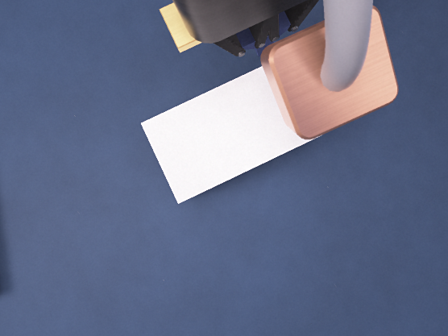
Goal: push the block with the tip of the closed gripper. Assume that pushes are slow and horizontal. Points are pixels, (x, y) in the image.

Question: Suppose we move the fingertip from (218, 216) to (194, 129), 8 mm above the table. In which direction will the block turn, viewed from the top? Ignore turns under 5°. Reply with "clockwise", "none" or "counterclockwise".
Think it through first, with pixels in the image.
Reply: In the image, it goes mostly up.
The center of mass is at (234, 132).
The push's line passes left of the center of mass.
Pushing up, left of the center of mass, turns it clockwise.
Answer: clockwise
